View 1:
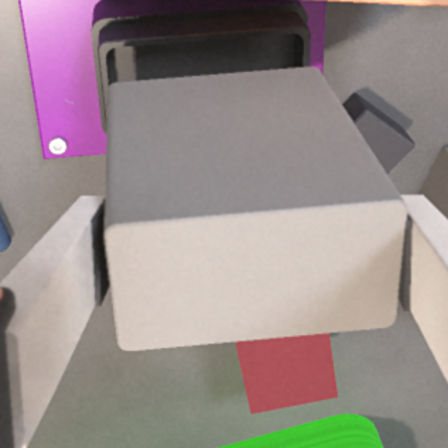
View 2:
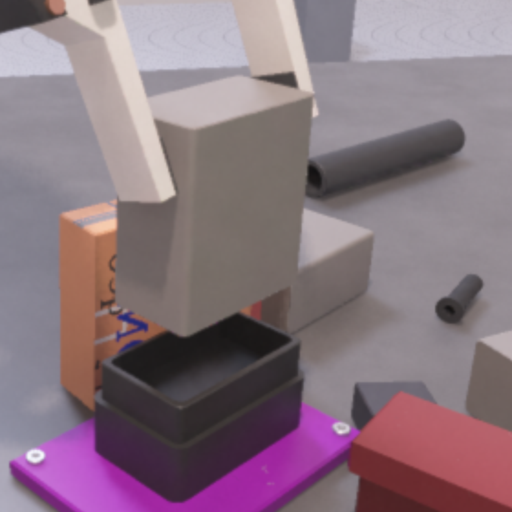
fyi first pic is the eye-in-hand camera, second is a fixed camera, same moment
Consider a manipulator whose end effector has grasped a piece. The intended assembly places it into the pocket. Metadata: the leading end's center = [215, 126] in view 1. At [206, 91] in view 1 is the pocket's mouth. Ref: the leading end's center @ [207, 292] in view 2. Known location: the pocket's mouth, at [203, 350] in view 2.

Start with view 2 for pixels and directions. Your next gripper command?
It's lined up and straight, so push it straight in.
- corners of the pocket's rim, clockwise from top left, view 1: [104, 48], [304, 32], [301, 131], [114, 146]
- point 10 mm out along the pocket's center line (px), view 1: [211, 107]
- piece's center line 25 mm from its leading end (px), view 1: [230, 180]
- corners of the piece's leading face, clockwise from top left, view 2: [111, 302], [227, 253], [299, 282], [184, 339]
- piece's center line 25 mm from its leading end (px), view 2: [212, 211]
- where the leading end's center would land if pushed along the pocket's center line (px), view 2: [204, 350]
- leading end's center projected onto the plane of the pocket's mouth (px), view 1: [206, 92]
